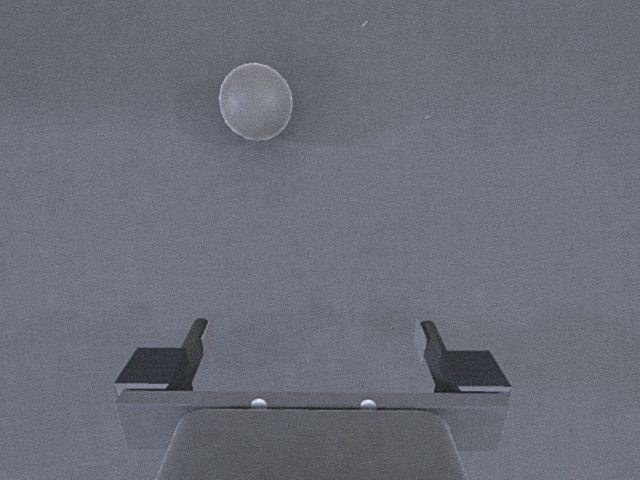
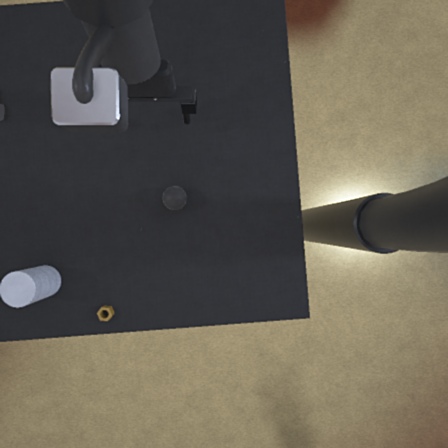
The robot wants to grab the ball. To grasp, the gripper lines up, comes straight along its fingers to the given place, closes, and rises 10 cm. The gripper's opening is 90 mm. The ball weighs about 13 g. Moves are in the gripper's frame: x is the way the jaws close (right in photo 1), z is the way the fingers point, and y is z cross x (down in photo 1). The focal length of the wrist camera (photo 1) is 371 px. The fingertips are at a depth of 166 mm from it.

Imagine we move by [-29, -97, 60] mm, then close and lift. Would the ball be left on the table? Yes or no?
No
